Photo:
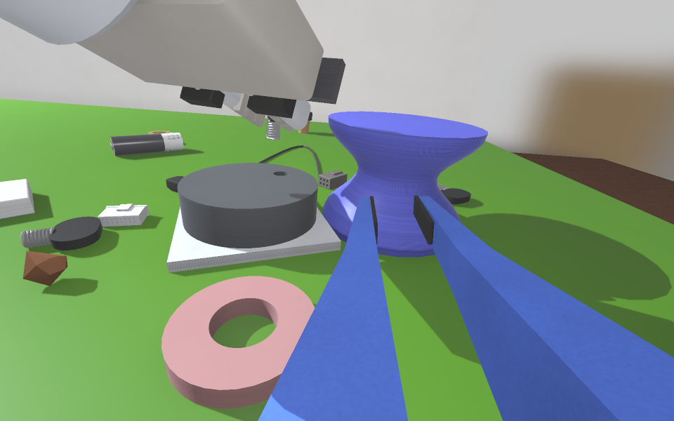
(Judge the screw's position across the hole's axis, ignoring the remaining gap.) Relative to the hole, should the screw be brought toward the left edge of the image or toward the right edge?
It should be brought toward the right edge.

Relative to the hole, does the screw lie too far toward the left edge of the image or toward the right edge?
It lies too far toward the left edge.
